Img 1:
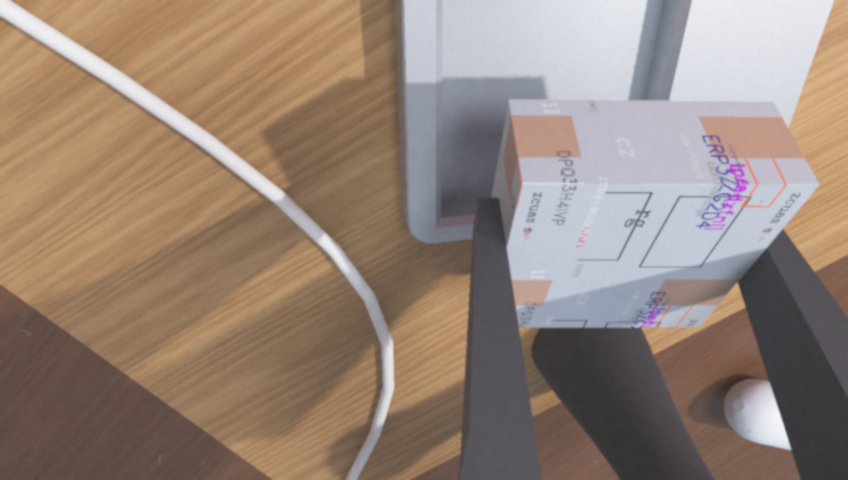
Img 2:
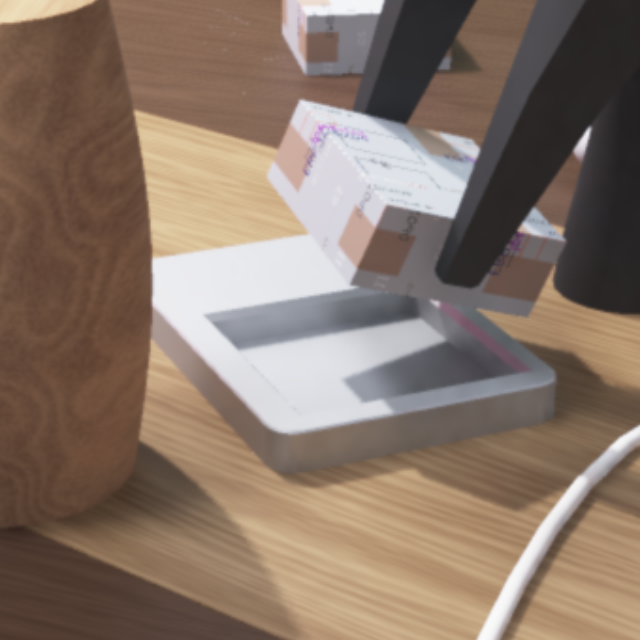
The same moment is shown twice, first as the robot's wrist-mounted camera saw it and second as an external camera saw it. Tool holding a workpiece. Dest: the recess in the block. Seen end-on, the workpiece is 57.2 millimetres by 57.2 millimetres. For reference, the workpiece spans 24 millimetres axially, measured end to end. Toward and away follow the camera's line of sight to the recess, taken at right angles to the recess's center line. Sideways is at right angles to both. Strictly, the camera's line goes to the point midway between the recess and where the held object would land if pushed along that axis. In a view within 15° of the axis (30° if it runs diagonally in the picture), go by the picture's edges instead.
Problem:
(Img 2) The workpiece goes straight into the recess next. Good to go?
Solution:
No. Swing the workpiece's back end 22° left, pivoting on its leading end. Move the workpiece 8.1 mm left and 10.0 mm toward the camera. Then push it straight in.
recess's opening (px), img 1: [556, 111]
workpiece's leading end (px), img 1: [605, 189]
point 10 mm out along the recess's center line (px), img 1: [570, 125]
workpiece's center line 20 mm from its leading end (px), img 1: [622, 254]
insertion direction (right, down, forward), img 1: [-0.19, -0.55, 0.81]
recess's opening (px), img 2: [362, 341]
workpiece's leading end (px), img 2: [395, 246]
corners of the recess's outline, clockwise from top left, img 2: [210, 315], [414, 281], [522, 368], [304, 410]
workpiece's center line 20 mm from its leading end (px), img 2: [425, 182]
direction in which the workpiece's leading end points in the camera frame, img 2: [-0.38, 0.83, 0.40]
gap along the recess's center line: 23.9 mm
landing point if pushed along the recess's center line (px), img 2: [393, 327]
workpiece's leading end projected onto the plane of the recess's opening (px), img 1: [568, 149]

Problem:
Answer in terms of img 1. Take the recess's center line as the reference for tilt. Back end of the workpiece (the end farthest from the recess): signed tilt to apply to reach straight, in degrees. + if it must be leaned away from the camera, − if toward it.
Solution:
-8°

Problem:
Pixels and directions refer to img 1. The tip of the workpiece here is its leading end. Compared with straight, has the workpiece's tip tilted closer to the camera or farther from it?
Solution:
Closer to the camera.
